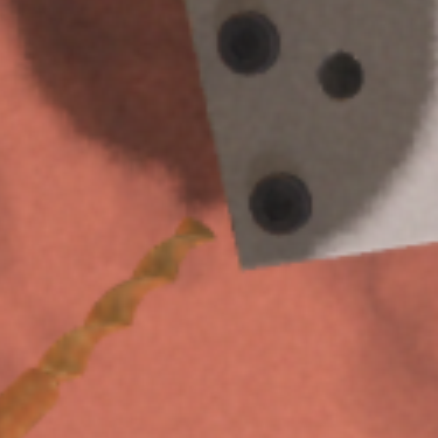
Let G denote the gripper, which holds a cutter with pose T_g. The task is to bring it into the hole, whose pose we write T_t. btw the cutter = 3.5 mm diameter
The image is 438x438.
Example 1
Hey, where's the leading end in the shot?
(199, 229)
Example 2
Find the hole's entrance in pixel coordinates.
(339, 75)
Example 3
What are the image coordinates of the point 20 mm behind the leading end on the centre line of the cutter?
(98, 329)
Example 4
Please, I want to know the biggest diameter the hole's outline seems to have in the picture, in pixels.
48
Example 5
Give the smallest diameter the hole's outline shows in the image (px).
45
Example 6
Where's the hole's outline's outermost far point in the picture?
(318, 83)
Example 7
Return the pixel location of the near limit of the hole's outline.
(361, 67)
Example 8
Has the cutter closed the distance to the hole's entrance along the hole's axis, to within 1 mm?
Yes
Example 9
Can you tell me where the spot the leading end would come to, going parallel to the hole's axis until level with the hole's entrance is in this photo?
(200, 228)
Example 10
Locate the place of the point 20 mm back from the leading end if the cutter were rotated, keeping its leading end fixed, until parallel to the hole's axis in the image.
(109, 268)
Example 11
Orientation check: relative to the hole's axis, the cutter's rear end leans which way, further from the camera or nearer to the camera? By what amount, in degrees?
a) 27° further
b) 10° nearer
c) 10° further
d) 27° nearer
c
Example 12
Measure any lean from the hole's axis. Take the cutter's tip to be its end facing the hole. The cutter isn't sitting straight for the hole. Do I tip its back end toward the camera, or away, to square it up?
Toward
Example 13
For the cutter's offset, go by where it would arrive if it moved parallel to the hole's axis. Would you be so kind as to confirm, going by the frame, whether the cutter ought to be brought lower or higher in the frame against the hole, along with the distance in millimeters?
Higher, 8.3 mm
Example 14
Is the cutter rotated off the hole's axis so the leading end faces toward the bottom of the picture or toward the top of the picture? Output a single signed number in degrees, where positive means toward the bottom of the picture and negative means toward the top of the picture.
-13
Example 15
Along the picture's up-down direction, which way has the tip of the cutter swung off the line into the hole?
Upward
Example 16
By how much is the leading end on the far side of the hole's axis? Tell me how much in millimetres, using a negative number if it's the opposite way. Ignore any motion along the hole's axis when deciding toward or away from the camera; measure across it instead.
17.3
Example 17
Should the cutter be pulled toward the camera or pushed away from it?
pulled
